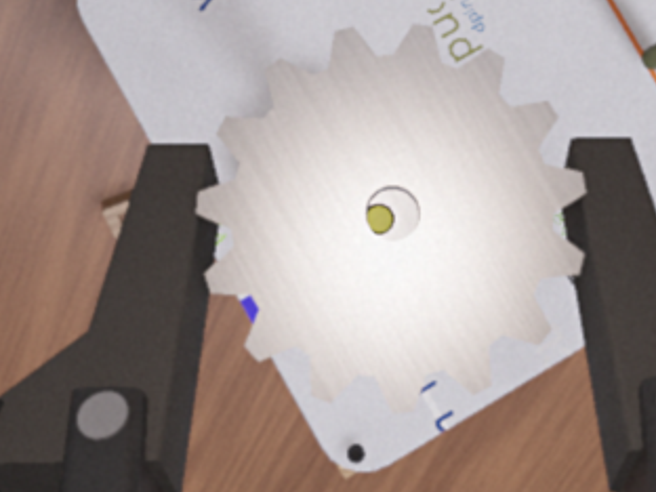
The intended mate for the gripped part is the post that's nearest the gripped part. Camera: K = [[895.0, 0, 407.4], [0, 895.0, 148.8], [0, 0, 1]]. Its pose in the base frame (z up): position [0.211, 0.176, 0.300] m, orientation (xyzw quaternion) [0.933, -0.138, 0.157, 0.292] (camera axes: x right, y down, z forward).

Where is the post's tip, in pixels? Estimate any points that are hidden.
(379, 219)

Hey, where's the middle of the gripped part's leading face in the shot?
(392, 216)

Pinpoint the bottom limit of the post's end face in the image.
(379, 232)

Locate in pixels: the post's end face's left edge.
(366, 219)

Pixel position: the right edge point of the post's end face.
(391, 219)

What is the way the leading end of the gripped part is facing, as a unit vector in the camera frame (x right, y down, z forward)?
[-0.02, 0.11, 0.99]

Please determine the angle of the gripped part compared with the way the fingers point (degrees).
56

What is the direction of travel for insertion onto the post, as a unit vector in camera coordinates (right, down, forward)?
[-0.06, 0.08, 0.99]

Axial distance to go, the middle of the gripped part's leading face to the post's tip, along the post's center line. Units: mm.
Unclear from nearly end-on: probably 27 to 42 mm. A side view would help.

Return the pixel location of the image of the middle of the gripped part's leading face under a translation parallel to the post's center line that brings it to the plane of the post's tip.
(382, 218)

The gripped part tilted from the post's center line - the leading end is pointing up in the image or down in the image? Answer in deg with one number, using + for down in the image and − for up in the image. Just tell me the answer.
2

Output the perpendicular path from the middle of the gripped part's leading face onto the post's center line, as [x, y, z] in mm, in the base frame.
[-0.5, 0.0, -0.1]

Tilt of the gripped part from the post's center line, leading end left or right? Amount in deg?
3 degrees right

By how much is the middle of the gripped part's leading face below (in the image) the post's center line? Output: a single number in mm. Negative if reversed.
0

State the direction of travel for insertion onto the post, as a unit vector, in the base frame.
[0.12, -0.64, -0.76]
